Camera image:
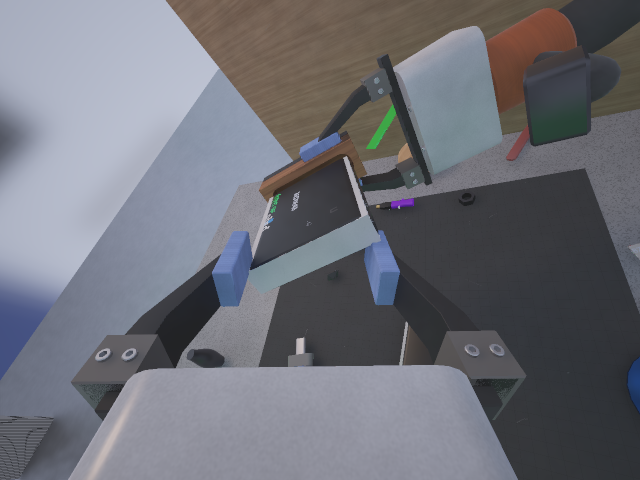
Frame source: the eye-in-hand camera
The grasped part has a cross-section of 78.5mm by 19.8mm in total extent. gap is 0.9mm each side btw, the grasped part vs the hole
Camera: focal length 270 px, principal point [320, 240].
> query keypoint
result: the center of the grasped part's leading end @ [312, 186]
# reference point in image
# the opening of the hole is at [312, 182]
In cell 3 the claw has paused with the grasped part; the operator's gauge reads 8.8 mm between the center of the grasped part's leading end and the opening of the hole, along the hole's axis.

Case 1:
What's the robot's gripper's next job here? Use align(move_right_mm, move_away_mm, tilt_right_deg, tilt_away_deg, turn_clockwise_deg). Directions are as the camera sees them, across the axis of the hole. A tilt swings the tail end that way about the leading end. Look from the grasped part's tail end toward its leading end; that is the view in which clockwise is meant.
align(-0.1, -0.2, 0, 0, 0)

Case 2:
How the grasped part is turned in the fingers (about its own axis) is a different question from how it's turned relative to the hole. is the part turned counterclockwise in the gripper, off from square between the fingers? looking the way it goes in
yes

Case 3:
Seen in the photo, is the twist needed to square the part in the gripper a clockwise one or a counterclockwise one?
It's a clockwise twist.
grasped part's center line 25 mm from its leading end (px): [312, 197]
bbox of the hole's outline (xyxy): [273, 154, 353, 208]
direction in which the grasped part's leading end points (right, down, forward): [-0.01, -0.54, 0.84]
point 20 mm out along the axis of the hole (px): [312, 191]
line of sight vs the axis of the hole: 20 deg
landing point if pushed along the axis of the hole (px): [312, 182]
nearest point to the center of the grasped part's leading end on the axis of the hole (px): [312, 186]
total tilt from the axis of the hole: 0 deg
